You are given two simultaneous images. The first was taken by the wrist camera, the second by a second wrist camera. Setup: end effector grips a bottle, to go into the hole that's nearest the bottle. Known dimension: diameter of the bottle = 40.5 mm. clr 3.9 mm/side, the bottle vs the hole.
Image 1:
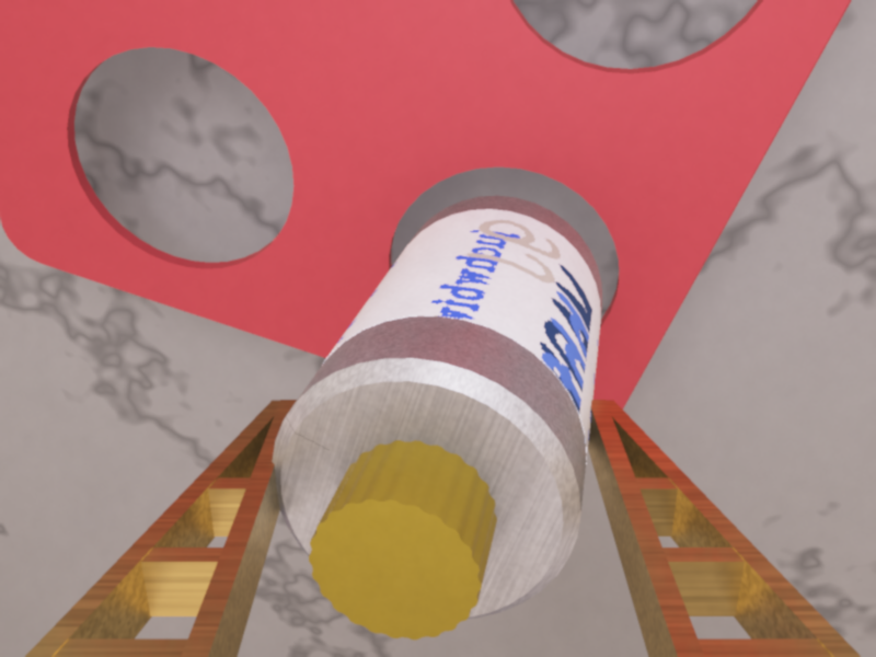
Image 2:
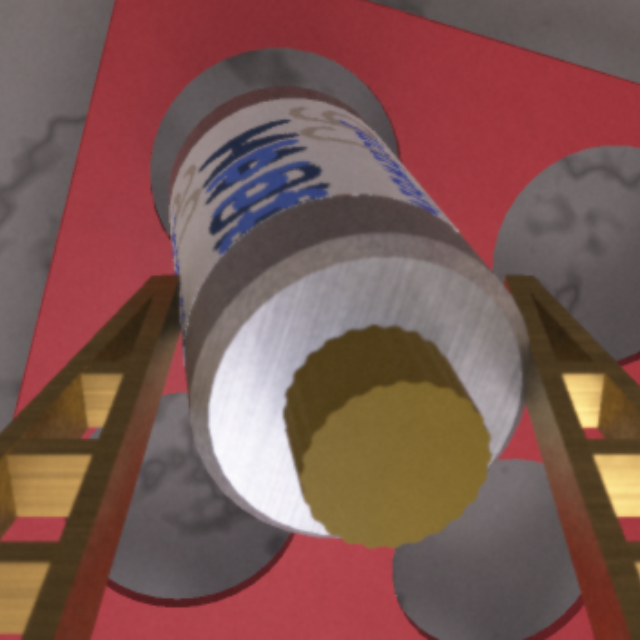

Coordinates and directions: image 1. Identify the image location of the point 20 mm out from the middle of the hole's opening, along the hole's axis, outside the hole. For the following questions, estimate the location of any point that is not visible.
(491, 327)

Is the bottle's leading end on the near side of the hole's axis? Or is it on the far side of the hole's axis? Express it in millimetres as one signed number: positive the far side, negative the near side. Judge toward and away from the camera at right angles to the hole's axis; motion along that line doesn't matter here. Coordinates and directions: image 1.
-1.4

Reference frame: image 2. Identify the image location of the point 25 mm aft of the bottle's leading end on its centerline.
(302, 245)

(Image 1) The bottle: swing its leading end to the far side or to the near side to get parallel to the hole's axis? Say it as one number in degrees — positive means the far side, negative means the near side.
-8

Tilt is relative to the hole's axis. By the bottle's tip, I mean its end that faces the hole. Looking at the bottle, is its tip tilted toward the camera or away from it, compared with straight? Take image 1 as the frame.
away

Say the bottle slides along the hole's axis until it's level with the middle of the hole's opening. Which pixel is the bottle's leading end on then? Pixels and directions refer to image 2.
(276, 182)

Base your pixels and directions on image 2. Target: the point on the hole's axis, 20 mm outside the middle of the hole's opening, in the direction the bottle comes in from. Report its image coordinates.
(288, 197)

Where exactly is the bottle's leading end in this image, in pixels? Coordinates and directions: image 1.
(499, 291)

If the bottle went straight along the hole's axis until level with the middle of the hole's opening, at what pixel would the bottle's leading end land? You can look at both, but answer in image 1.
(504, 269)

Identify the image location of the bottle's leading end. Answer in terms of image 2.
(280, 192)

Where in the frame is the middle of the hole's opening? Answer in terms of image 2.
(278, 175)

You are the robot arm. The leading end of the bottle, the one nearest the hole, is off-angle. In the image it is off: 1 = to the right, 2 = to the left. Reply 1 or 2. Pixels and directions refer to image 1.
1

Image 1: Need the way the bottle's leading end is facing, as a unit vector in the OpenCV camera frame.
[0.20, -0.43, 0.88]

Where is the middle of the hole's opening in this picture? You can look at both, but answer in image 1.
(501, 275)

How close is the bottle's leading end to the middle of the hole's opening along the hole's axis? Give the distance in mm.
8.7 mm

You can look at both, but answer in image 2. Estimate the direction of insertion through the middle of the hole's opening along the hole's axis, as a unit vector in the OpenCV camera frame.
[-0.15, -0.22, 0.96]

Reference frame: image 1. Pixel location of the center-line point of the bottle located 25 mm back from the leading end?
(479, 346)
